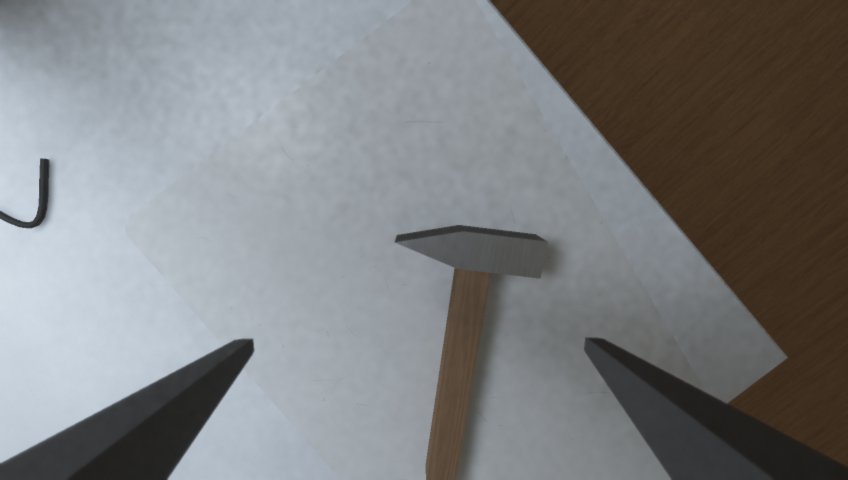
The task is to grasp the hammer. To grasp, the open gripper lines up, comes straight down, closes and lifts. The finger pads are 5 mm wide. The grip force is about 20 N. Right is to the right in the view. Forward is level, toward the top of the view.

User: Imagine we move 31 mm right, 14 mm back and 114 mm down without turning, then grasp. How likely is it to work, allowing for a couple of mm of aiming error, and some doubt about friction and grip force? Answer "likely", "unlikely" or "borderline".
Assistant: borderline

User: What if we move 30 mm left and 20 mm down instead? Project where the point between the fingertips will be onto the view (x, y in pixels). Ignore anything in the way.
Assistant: (339, 319)

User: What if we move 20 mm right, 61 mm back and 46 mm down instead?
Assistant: (462, 413)

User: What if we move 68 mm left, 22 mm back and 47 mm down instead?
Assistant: (269, 339)

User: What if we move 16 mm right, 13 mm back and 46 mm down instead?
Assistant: (456, 321)
